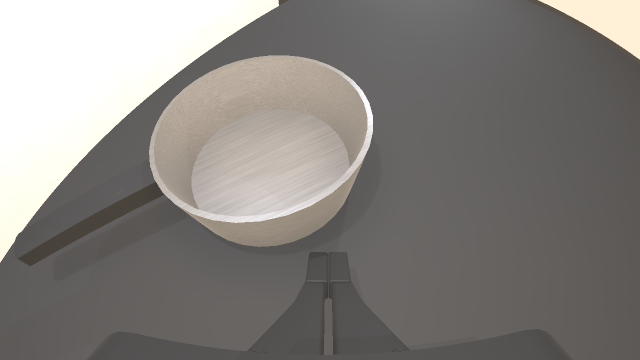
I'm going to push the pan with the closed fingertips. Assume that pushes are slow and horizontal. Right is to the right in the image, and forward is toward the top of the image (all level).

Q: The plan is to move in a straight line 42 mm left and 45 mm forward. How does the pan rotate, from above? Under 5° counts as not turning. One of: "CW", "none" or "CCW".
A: CW

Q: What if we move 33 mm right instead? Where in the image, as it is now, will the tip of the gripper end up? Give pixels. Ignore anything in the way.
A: (389, 258)
